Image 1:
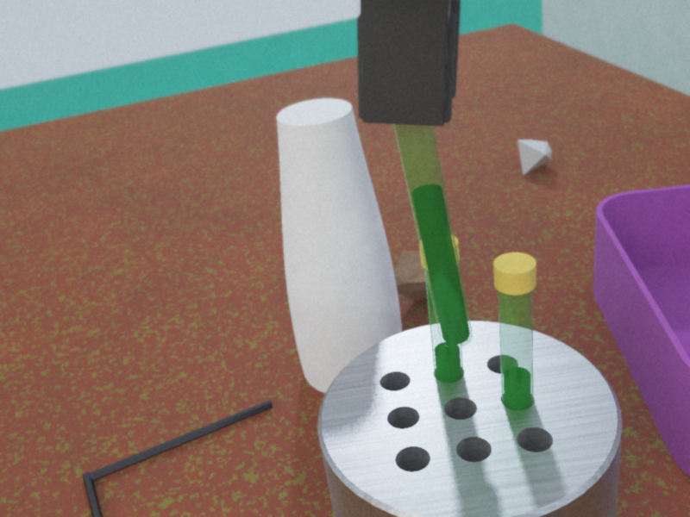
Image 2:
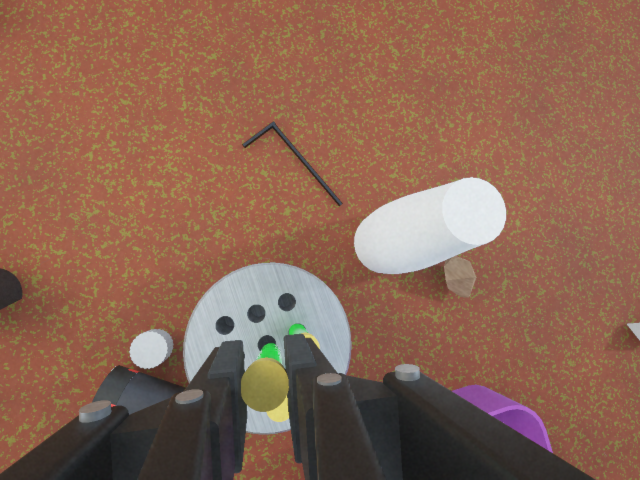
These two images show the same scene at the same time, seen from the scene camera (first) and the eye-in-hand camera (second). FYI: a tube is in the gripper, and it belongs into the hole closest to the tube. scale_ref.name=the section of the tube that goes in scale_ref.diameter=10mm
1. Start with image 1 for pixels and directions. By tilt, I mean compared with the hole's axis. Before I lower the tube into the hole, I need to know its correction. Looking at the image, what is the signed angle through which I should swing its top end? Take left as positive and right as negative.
-6°

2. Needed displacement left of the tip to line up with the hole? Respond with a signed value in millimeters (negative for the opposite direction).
0.4

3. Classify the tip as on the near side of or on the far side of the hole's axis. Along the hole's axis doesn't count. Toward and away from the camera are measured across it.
far side

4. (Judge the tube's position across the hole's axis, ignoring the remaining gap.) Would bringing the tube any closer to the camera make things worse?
No
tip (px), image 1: (457, 339)
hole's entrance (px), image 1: (460, 408)
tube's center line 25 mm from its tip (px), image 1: (443, 271)
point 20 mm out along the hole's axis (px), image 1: (457, 359)
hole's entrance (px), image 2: (266, 344)
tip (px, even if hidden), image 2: (270, 353)
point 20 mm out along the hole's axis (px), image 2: (266, 351)
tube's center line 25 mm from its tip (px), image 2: (269, 358)
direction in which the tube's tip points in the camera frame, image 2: [-0.12, 0.23, 0.97]
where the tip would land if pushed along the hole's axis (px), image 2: (270, 344)
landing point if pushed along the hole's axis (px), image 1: (461, 404)
